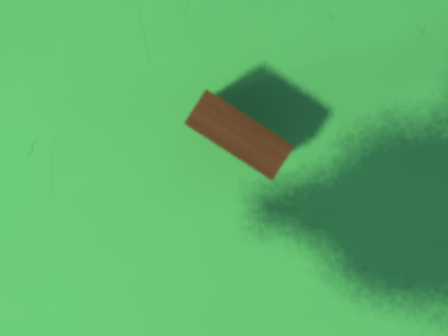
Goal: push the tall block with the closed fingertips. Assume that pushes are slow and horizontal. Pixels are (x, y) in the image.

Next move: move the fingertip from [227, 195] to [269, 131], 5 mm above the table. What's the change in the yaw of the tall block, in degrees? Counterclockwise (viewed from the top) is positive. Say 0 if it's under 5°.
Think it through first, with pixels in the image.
In the image, it goes mostly up.
The center of mass is at [237, 133].
The push's line passes right of the center of mass.
Pushing up, right of the center of mass, turns it counterclockwise.
Answer: 42
